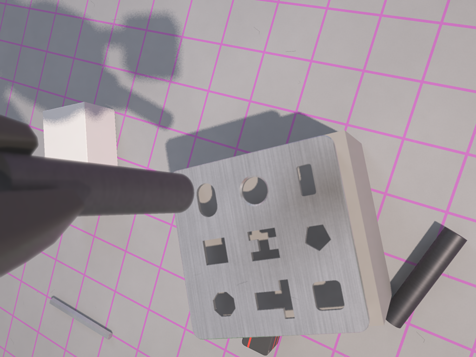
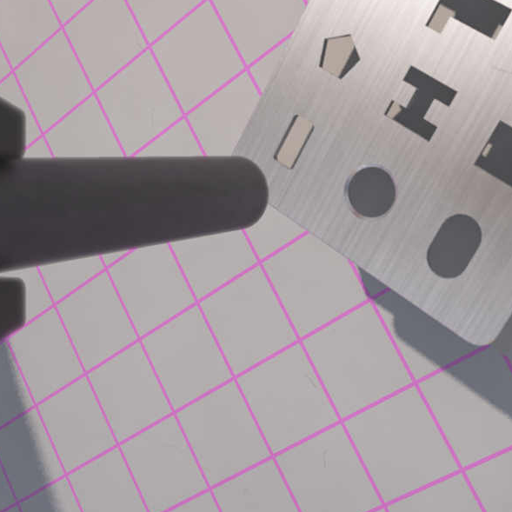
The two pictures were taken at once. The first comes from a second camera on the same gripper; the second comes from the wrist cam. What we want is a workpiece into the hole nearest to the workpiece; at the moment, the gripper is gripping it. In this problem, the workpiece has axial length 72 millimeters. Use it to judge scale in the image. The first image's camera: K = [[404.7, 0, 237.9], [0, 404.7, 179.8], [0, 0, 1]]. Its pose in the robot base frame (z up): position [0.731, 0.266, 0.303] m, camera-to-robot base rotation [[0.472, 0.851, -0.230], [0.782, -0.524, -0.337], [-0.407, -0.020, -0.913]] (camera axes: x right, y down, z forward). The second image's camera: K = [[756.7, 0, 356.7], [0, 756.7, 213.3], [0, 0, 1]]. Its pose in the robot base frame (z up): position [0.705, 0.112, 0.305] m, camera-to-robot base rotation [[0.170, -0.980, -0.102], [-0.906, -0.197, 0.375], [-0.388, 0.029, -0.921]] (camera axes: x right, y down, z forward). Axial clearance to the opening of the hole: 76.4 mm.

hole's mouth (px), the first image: (253, 190)
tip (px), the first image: (177, 193)
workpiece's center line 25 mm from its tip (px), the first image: (133, 191)
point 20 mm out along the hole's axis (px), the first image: (239, 190)
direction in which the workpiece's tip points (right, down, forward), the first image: [0.44, 0.05, 0.90]
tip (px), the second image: (236, 192)
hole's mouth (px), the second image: (370, 192)
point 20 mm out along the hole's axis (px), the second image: (343, 192)
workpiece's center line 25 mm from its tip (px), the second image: (159, 200)
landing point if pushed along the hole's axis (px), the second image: (373, 192)
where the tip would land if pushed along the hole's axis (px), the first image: (252, 192)
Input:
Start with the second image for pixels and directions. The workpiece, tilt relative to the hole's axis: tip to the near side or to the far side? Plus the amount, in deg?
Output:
0 deg
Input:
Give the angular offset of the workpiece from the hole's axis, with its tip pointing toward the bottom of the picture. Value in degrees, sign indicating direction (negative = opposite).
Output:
-3
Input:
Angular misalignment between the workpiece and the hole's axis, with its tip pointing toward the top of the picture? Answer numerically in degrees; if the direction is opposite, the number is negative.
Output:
3
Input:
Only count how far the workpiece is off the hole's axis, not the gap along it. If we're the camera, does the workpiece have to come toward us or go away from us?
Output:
away from us
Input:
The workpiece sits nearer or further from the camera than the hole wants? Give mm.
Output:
Nearer, 1.1 mm.
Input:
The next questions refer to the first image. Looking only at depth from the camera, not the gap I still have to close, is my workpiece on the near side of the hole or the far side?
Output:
It's on the far side.
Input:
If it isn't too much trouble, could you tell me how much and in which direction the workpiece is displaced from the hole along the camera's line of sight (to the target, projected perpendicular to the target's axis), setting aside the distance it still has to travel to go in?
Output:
0.8 mm away from the camera
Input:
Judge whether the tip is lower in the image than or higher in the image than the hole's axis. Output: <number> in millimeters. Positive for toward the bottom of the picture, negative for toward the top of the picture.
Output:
0.7
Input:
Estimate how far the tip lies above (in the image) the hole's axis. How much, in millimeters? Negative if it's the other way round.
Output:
-0.7
